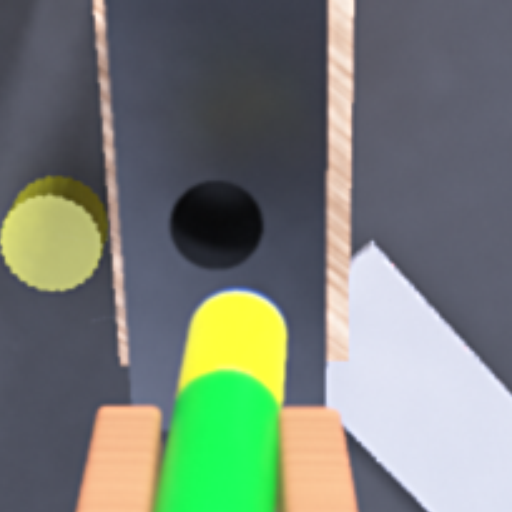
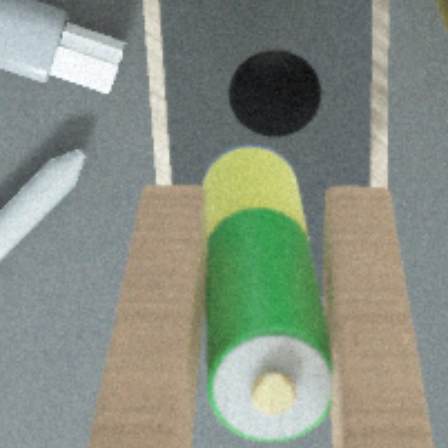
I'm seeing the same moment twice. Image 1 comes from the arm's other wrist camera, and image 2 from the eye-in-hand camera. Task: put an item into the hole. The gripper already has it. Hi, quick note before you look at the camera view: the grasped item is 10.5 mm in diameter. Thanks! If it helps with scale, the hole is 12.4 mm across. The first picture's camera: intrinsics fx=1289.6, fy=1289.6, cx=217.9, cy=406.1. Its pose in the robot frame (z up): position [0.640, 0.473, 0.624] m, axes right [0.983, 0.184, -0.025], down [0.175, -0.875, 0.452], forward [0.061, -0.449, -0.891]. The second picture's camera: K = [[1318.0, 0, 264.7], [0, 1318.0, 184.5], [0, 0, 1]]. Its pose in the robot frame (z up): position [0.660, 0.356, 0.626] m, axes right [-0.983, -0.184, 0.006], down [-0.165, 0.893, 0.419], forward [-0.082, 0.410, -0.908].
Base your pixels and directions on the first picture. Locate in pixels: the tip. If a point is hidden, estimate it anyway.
(238, 330)
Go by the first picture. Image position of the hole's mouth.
(216, 226)
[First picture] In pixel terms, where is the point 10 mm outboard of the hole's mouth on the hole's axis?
(214, 252)
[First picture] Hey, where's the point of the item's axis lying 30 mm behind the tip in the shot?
(218, 480)
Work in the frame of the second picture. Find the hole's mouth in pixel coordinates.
(275, 94)
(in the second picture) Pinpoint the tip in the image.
(249, 187)
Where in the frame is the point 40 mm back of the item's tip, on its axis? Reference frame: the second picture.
(270, 363)
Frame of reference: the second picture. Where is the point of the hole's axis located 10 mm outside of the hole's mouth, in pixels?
(276, 122)
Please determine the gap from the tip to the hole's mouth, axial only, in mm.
32 mm
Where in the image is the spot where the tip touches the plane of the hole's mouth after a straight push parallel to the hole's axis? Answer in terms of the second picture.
(250, 86)
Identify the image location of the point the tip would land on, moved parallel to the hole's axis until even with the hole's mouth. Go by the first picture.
(240, 233)
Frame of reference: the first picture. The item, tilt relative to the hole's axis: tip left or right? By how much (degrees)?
right, 3 deg
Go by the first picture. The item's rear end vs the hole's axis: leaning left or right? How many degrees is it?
left, 3 deg
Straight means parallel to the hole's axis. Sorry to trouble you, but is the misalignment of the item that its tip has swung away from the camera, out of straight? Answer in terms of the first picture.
No
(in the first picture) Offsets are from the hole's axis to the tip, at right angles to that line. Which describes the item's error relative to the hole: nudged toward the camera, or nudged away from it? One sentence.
It's nudged away from the camera.
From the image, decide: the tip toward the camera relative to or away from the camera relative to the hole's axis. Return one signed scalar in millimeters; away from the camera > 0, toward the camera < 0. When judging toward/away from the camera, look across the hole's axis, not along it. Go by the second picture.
-1
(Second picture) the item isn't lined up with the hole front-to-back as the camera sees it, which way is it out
forward, toward the camera
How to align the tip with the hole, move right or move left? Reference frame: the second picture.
right
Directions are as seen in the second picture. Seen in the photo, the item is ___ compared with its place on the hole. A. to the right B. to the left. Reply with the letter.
B
